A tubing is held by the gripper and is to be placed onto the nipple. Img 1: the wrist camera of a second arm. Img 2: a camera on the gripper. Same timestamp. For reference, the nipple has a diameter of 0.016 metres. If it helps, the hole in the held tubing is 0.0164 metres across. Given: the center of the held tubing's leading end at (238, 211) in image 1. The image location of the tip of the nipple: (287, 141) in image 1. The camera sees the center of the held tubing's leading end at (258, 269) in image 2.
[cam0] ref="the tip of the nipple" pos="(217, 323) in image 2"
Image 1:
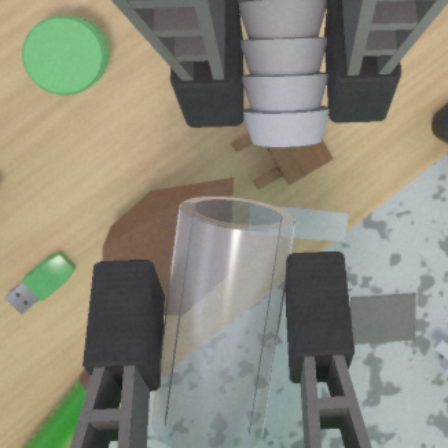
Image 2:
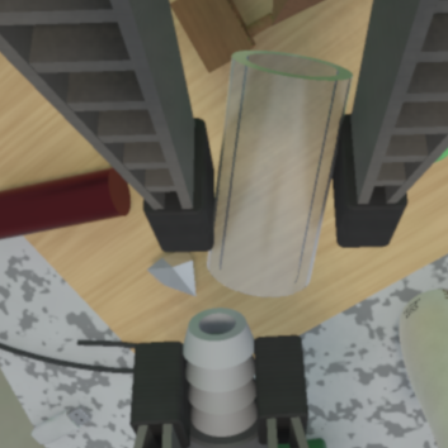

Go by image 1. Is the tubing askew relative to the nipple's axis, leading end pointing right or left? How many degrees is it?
Right, 10.2°

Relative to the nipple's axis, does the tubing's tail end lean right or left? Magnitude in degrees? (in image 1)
Left, 10.2°

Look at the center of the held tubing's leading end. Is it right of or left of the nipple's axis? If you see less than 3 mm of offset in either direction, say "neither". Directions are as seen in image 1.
Left

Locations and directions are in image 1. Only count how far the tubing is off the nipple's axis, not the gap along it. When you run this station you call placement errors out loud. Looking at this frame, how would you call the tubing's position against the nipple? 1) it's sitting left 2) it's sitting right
1

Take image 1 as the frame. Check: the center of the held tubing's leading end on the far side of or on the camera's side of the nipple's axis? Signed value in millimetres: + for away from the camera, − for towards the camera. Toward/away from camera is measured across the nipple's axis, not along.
0.6

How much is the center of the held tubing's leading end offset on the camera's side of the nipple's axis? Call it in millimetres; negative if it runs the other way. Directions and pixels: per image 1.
-0.6
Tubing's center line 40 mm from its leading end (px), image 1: (209, 415)
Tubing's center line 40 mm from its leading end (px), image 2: (291, 73)
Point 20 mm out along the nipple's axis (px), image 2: (210, 241)
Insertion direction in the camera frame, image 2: [0.03, 0.87, 0.48]
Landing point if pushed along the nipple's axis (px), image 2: (261, 320)
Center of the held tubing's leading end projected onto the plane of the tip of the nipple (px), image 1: (235, 143)

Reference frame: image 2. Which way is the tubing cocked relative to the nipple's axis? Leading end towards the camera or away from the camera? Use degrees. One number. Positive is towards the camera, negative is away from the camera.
0.3
